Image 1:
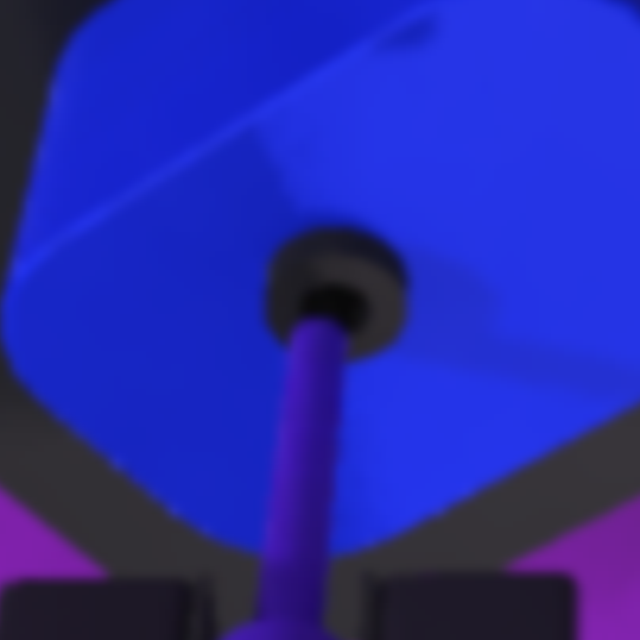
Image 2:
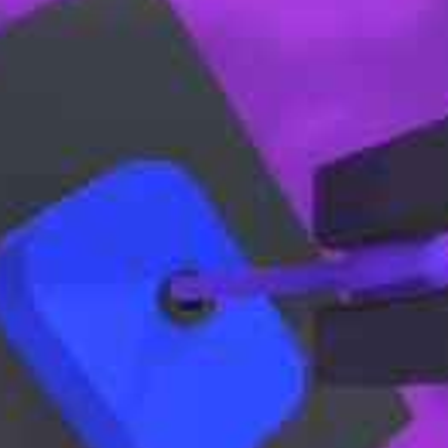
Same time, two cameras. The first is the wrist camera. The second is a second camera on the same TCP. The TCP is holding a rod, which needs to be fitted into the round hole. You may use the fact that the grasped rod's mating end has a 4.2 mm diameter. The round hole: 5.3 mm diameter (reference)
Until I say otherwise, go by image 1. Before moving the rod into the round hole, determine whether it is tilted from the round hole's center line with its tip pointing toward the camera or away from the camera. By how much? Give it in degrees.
15° away
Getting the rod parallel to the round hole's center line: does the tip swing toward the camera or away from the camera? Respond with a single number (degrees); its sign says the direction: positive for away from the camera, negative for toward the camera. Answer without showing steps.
-15
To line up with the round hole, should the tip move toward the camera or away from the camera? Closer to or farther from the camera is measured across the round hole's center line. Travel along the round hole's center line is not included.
toward
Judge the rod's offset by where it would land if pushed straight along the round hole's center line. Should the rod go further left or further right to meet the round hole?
right
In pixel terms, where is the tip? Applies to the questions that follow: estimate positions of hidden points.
(319, 344)
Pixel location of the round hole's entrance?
(335, 310)
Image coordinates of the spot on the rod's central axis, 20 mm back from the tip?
(305, 475)
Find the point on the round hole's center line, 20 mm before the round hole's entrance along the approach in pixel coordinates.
(320, 500)
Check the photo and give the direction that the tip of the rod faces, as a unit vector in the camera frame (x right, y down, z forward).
[-0.04, -0.41, 0.91]
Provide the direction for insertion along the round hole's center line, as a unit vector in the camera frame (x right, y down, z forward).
[-0.02, -0.63, 0.78]
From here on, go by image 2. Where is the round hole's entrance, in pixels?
(191, 297)
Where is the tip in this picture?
(179, 289)
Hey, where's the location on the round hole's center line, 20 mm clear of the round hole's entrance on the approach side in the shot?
(239, 287)
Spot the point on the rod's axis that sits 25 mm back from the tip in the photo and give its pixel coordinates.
(272, 281)
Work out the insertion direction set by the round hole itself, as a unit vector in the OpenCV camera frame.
[-0.54, -0.02, 0.84]
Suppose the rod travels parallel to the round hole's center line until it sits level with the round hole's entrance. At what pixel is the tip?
(178, 289)
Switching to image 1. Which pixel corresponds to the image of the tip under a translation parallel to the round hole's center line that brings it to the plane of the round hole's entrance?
(319, 338)
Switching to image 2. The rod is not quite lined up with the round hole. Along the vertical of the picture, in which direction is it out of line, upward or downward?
Upward
